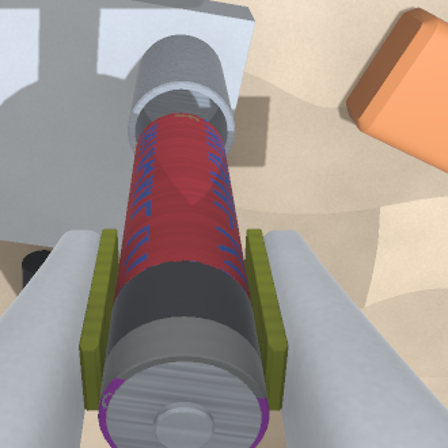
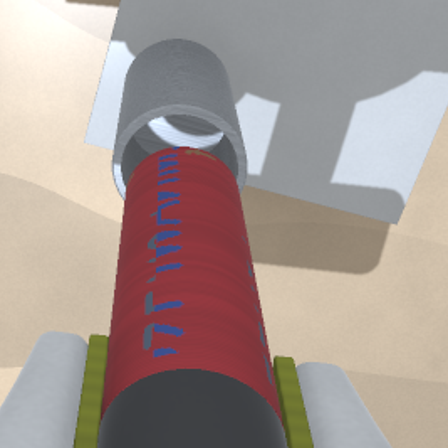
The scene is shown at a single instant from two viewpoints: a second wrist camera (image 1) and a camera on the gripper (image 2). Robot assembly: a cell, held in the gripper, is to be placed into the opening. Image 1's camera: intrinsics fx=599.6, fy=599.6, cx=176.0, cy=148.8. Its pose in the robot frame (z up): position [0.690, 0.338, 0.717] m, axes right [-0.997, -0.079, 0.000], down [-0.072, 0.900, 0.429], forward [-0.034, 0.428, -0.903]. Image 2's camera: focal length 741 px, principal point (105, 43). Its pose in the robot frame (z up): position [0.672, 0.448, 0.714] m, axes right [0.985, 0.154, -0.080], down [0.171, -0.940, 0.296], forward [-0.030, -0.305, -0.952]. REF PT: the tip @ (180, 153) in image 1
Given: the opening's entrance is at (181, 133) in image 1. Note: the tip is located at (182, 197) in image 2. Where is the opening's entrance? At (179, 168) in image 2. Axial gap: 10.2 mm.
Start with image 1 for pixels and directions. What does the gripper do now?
It's lined up and straight, so slide it straight in.
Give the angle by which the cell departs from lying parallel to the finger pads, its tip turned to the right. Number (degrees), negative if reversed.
0
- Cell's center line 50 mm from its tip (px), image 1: (182, 323)
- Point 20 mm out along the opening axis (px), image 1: (182, 175)
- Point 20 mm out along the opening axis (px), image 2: (181, 230)
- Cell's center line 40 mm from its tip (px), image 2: (188, 377)
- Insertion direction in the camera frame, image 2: [0.08, -0.30, 0.95]
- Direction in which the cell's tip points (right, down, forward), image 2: [0.08, -0.30, 0.95]
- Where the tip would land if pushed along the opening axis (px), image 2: (181, 168)
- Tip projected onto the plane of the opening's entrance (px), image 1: (180, 133)
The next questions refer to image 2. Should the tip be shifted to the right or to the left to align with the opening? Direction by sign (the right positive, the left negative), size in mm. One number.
-0.3
